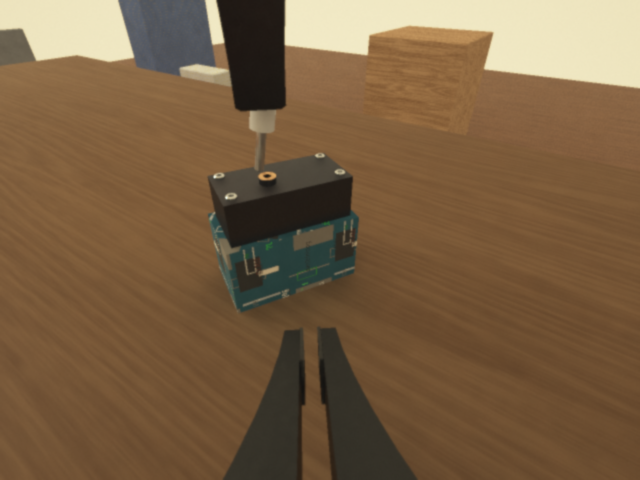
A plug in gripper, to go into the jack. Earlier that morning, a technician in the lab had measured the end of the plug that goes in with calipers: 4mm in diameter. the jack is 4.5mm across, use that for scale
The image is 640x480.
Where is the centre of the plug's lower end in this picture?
[259, 170]

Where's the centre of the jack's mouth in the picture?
[267, 176]

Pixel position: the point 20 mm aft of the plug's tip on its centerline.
[262, 123]

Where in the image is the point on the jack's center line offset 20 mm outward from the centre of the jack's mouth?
[263, 139]

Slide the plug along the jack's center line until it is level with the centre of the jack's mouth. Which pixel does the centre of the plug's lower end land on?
[263, 207]

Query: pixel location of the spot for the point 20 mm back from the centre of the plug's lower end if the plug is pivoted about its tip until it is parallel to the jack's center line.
[254, 123]

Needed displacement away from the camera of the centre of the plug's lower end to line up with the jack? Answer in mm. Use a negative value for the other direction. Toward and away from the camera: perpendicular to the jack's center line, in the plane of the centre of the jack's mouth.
32

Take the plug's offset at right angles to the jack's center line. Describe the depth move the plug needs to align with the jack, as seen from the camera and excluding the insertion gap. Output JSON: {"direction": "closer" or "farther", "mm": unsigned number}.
{"direction": "farther", "mm": 32}

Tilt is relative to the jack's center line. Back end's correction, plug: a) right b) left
b
